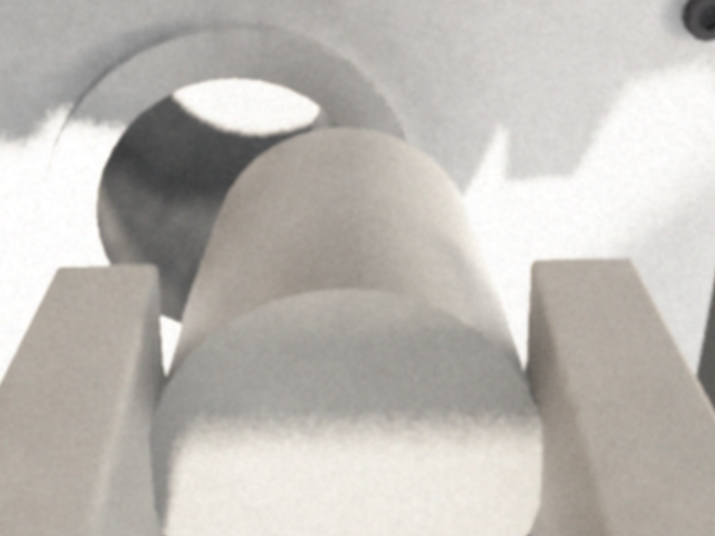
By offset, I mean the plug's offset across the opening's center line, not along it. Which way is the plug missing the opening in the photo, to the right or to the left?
It's missing it to the right.
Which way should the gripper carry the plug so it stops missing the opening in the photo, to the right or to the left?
It should carry it to the left.
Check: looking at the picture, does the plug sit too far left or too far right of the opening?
Too far right
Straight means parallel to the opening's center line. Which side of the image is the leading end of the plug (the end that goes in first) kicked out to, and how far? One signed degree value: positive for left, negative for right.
-6°
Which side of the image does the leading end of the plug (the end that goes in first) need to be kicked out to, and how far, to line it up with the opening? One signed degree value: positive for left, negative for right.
6°
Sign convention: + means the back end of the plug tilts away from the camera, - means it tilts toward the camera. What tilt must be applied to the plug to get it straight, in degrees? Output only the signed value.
+4
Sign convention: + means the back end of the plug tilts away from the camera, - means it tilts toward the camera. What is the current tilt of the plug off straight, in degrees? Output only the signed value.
-4
